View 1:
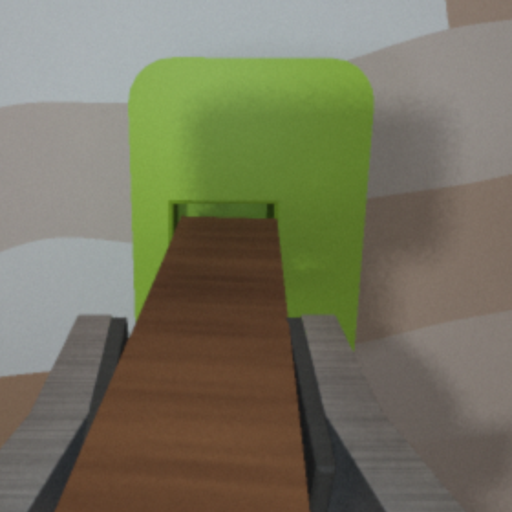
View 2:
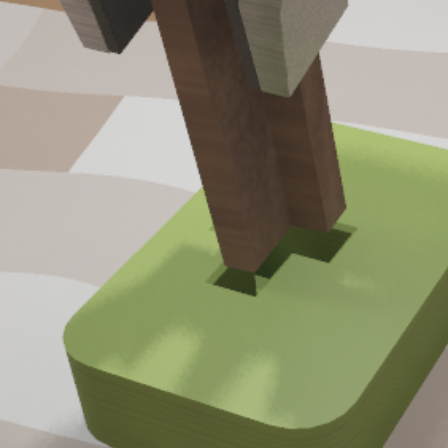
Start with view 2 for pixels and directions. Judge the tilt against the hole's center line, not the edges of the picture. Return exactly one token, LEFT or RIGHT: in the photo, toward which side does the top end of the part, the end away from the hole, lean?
LEFT
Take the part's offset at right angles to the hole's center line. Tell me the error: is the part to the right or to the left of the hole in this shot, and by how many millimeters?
To the right, 0.9 millimeters
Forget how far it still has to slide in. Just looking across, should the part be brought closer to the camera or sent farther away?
farther away
